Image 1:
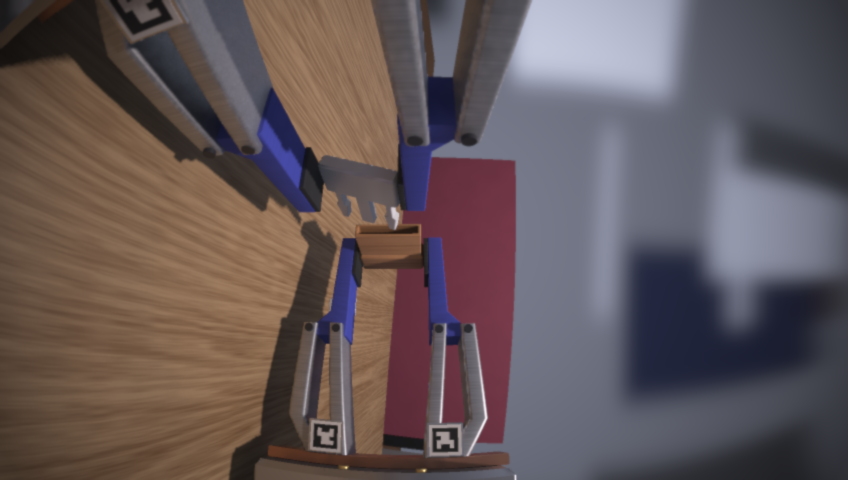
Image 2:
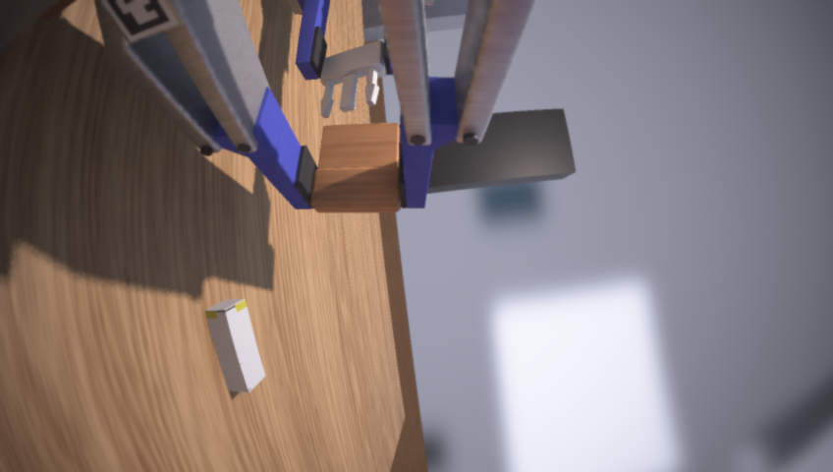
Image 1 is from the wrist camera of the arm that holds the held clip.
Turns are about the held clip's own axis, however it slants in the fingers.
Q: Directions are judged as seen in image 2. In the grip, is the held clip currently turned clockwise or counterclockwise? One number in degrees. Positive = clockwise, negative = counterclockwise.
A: -18
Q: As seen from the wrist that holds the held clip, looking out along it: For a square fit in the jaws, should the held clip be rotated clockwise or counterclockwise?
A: Counterclockwise
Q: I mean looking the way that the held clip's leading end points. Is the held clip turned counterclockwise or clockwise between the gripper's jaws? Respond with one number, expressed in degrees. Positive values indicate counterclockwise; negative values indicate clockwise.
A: -18
